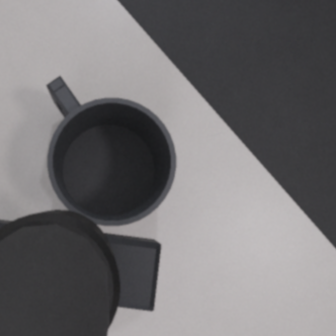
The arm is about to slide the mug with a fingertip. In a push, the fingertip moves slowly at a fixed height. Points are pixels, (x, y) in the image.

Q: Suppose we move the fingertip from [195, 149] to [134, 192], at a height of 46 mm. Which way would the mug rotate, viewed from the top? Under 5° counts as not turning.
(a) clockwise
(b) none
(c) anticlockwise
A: a
